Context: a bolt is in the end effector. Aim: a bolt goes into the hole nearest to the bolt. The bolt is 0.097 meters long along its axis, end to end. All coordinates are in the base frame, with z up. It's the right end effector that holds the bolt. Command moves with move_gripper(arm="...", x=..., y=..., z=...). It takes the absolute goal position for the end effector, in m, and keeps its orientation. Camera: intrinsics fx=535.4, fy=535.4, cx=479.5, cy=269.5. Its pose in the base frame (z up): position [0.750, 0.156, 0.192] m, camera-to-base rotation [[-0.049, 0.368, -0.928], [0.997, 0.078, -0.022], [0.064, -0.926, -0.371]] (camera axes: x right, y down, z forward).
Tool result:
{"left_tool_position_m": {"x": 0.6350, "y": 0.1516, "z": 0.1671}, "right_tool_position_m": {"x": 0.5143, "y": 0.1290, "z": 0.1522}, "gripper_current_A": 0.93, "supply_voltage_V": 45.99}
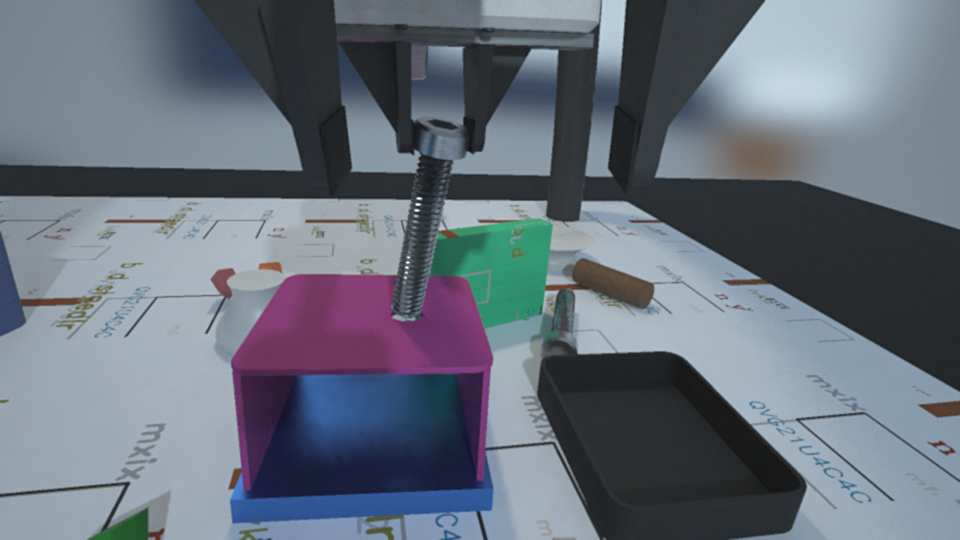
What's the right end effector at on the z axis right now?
0.1522
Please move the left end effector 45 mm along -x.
move_gripper(arm="left", x=0.5900, y=0.1516, z=0.1671)
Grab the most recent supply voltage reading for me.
45.99 V
